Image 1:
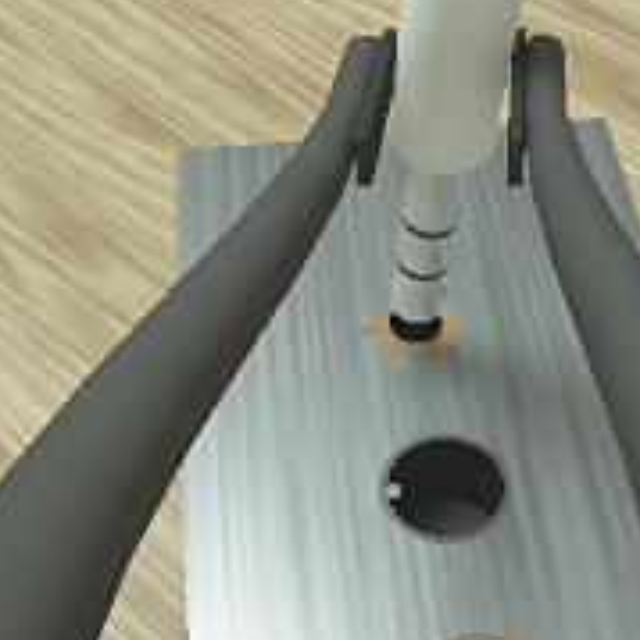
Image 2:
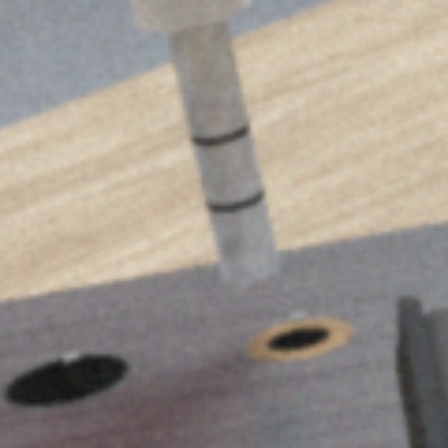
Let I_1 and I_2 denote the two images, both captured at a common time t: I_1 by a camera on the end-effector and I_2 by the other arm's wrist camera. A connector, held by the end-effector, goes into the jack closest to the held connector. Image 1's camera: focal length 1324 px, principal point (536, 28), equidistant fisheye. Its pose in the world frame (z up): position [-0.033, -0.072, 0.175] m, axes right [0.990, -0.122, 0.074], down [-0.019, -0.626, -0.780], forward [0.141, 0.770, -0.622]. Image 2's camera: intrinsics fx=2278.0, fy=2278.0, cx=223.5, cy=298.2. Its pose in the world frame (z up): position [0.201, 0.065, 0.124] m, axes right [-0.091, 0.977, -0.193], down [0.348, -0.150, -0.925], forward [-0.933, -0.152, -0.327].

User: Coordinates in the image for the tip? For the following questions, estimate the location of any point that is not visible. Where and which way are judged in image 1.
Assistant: (416, 307)
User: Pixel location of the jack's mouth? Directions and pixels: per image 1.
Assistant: (416, 323)
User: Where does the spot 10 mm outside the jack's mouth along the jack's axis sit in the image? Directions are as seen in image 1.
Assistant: (416, 273)
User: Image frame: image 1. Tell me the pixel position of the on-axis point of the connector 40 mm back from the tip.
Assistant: (452, 66)
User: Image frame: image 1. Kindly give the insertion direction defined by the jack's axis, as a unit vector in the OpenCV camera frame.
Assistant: [-0.07, 0.78, 0.62]
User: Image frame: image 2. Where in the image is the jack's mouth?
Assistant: (298, 339)
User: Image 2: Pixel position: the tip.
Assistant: (253, 277)
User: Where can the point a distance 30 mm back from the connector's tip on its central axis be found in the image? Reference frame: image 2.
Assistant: (192, 11)
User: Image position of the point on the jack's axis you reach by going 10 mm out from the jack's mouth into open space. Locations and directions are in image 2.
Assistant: (281, 252)
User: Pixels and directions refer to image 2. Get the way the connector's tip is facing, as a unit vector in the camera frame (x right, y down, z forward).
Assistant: [0.21, 0.89, 0.40]
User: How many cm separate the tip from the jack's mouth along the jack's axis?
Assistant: 0.77 cm
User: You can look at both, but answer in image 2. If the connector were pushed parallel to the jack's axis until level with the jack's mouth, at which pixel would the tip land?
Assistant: (266, 343)
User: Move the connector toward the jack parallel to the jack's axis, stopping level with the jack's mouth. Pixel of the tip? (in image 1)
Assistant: (415, 344)
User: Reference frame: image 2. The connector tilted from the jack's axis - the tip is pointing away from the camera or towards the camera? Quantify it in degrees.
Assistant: away, 4.7°
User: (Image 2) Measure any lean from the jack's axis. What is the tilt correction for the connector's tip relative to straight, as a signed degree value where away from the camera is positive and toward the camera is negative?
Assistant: -4.7°
